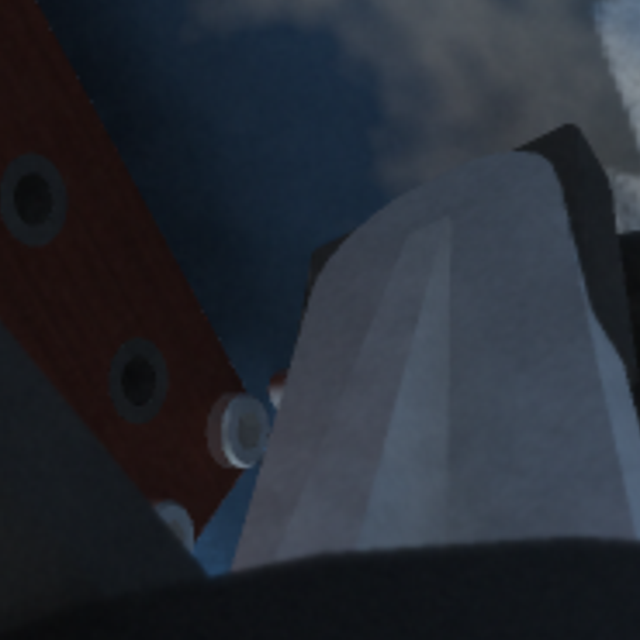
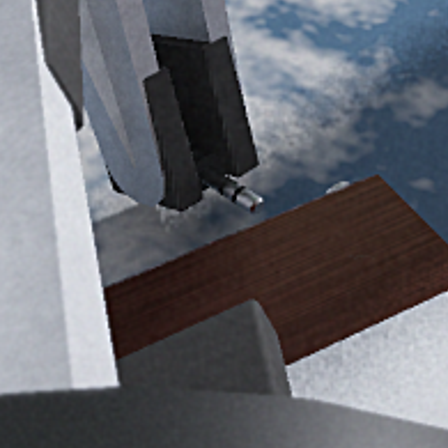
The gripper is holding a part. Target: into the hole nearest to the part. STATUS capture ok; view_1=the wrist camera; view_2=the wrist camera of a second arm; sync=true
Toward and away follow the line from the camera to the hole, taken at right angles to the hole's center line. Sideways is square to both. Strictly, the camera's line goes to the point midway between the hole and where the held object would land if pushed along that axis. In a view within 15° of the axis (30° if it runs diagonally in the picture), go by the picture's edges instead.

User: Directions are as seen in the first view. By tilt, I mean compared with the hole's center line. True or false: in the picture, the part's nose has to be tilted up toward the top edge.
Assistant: True
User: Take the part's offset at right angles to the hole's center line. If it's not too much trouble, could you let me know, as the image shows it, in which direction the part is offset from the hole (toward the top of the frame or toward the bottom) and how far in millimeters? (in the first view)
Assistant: Toward the bottom of the frame, 1.0 mm
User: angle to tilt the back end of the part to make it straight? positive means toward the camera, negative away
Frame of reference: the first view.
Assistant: -3°
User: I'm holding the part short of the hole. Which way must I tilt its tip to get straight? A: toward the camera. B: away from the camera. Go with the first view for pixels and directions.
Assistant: A
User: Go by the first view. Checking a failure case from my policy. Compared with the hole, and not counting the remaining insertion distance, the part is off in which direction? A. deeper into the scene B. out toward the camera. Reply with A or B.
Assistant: A
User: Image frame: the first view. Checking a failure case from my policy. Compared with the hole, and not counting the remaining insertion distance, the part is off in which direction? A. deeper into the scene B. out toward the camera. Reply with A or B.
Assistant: A
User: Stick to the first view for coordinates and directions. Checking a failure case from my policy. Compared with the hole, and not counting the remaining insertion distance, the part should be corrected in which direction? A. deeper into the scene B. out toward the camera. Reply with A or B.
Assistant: B
